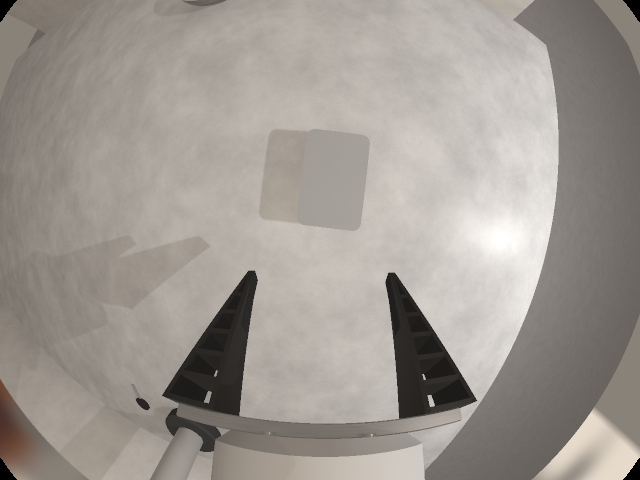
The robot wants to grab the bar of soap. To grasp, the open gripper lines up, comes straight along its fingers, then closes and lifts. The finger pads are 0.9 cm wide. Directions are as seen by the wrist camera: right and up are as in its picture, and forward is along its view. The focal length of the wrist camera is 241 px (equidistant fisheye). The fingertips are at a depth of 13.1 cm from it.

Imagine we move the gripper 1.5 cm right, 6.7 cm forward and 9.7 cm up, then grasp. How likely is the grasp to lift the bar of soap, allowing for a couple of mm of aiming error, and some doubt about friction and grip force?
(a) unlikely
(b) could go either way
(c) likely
c

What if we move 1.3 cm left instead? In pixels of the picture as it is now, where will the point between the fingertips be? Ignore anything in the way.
(297, 277)

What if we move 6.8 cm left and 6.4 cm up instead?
(209, 168)

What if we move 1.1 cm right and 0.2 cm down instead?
(341, 280)

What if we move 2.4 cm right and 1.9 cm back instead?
(371, 283)
